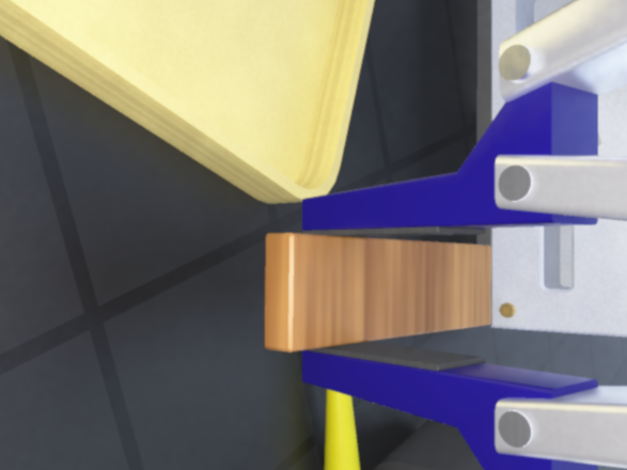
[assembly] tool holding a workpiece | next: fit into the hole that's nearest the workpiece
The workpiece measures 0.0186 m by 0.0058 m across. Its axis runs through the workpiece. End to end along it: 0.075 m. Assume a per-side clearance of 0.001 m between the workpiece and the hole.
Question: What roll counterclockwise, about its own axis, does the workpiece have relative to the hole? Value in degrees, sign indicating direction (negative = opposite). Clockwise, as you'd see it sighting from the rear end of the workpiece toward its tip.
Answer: 0.0
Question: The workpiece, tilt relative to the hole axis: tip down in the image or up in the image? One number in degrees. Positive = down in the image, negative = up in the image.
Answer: 1.1
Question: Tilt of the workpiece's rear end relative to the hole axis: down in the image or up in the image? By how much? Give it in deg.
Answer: 1.1° up
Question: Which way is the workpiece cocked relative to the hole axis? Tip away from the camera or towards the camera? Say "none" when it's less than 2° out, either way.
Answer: none
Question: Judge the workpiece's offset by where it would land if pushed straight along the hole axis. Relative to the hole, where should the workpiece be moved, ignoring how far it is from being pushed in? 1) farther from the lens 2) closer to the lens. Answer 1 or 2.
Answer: 2
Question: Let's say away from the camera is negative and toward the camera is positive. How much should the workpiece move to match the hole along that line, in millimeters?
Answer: +3.4 mm
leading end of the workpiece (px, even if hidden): [480, 284]
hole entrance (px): [556, 252]
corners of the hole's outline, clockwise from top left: [542, 216], [571, 215], [571, 289], [542, 288]
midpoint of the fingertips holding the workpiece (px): [326, 289]
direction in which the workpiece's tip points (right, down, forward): [0.66, 0.02, 0.75]
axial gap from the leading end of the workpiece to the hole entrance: 45.4 mm
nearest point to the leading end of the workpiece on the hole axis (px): [492, 252]
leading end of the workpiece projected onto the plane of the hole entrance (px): [545, 279]
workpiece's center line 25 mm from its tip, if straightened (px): [430, 288]
